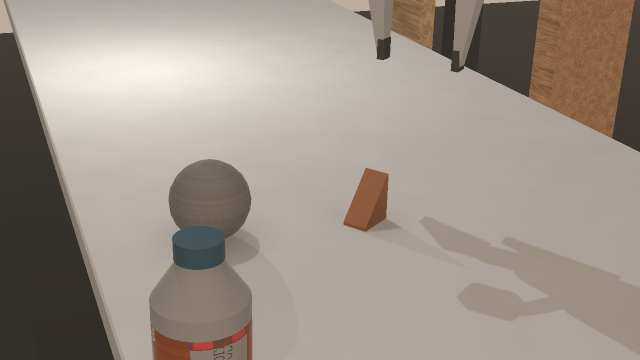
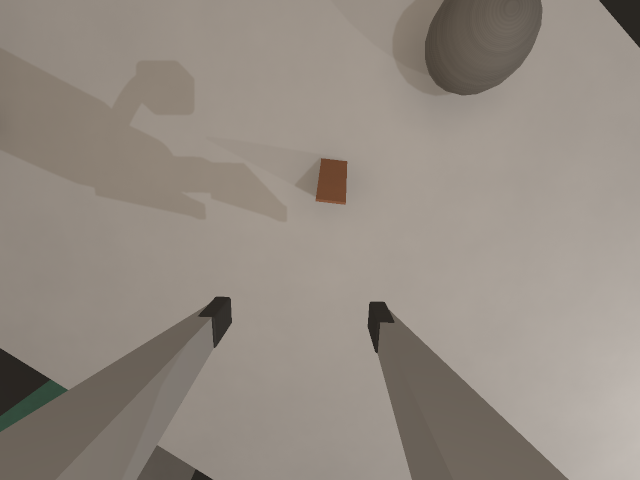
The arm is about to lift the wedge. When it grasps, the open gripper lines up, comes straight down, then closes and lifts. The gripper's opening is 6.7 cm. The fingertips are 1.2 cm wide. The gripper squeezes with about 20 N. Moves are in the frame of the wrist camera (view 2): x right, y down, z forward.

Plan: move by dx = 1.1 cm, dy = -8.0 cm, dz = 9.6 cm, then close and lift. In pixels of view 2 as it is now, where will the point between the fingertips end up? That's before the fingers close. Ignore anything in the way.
(321, 188)

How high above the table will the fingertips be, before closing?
2.9 cm

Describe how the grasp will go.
It's held firmly, and lifts cleanly.

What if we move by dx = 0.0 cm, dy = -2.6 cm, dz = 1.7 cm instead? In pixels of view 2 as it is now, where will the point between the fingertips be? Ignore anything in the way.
(302, 257)

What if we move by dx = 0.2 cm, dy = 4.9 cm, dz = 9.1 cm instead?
(310, 340)

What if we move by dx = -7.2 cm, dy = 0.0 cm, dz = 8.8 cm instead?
(220, 283)

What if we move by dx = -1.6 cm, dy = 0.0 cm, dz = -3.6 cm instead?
(248, 340)
